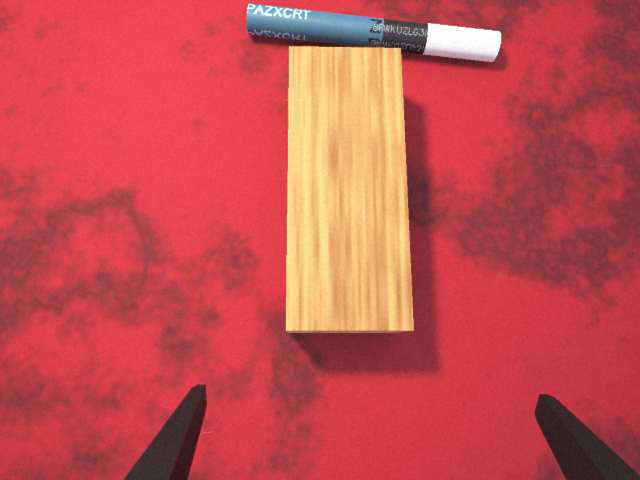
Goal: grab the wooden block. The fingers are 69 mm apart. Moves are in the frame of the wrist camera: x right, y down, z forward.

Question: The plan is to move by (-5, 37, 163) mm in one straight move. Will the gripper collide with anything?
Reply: Yes.

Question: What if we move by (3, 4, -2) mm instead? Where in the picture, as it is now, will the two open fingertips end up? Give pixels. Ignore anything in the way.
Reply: (216, 416) and (552, 425)
